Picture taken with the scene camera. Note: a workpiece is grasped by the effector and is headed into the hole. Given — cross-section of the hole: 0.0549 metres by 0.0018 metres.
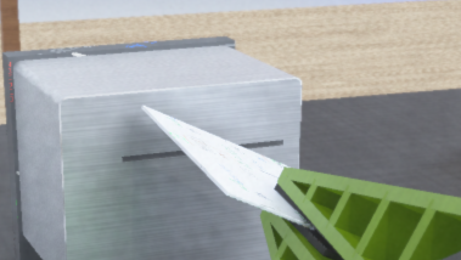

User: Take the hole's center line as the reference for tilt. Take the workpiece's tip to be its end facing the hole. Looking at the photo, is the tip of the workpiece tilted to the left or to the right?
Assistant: To the right.

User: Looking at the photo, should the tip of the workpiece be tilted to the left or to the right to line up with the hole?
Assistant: To the left.

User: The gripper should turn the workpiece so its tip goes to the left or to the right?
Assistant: So the tip goes to the left.

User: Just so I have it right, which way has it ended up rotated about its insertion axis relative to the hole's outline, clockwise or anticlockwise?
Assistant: Clockwise

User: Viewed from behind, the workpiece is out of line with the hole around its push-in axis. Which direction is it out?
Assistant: Clockwise

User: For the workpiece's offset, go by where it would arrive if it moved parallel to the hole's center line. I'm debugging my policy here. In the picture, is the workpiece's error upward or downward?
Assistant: Upward
